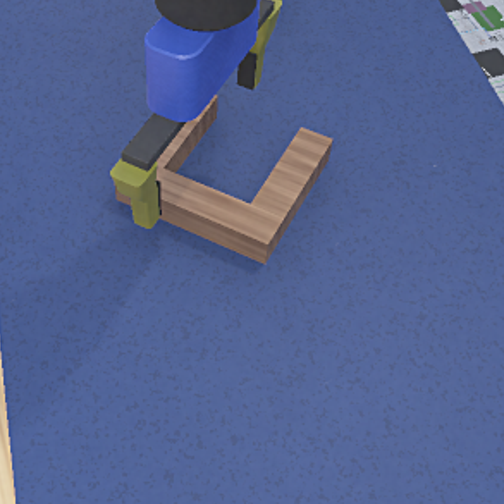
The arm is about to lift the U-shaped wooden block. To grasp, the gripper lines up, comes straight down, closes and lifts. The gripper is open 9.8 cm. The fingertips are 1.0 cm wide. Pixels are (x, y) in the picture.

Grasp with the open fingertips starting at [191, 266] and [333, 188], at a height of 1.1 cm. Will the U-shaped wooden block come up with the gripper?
No.
